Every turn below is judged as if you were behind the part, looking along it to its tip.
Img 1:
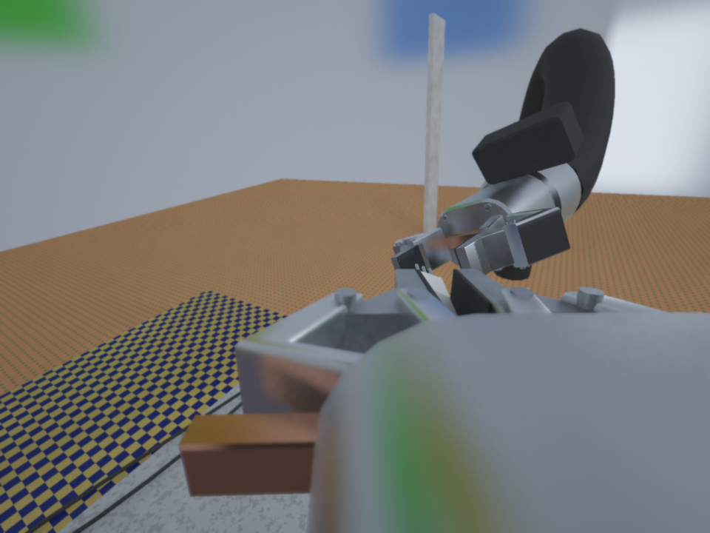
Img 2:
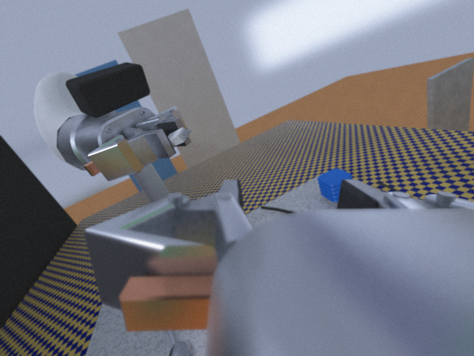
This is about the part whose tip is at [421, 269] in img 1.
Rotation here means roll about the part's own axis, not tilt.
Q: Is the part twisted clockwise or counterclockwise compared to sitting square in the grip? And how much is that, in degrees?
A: 20° clockwise

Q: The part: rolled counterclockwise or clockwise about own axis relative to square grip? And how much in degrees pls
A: 20° clockwise
